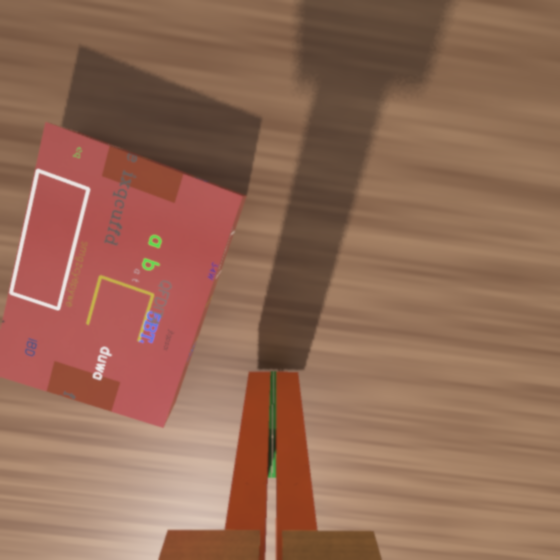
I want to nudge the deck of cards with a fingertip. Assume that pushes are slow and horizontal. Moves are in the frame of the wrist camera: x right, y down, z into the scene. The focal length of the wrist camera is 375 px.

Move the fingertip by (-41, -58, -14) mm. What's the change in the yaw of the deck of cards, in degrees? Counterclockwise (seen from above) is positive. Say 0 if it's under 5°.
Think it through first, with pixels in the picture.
The push goes from (273, 391) to (163, 246).
In the picture, it goes mostly up.
The center of mass is at (120, 283).
The push's line passes right of the center of mass.
Pushing up, right of the center of mass, turns it counterclockwise.
Answer: 26
